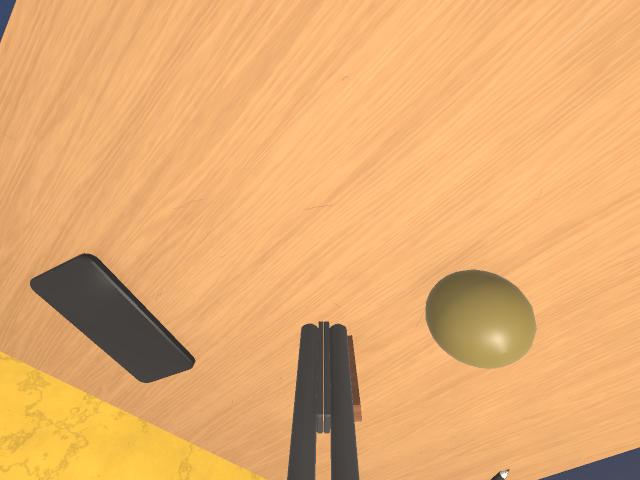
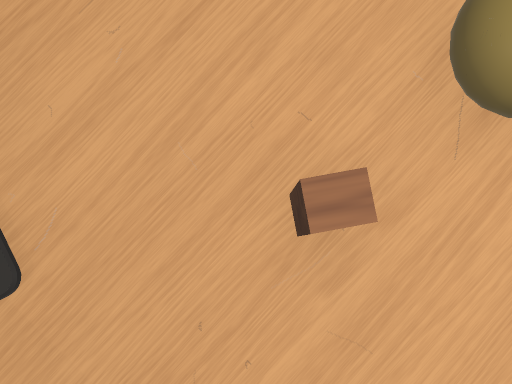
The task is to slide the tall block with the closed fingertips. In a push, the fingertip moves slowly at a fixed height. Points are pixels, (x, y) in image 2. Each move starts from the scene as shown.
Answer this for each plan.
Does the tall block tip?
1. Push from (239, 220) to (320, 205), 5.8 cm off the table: Yes.
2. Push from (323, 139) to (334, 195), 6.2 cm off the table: Yes.
